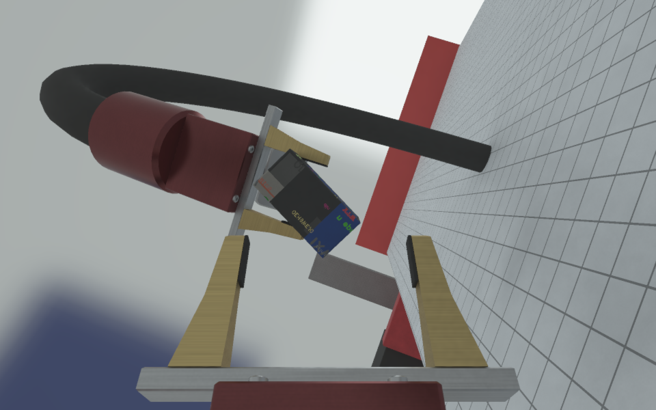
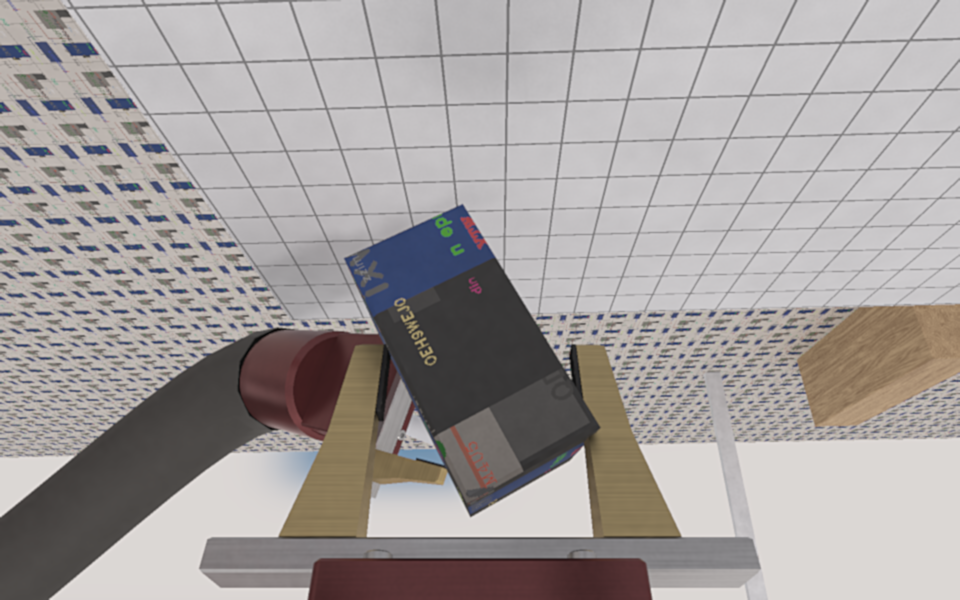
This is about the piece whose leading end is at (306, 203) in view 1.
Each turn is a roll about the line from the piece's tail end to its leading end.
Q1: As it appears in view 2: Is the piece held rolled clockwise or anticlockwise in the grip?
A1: Anticlockwise

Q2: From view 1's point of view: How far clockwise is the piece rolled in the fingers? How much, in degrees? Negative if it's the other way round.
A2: 28

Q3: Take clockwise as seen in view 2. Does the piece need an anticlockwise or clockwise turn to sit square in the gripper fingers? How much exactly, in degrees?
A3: 28 degrees clockwise
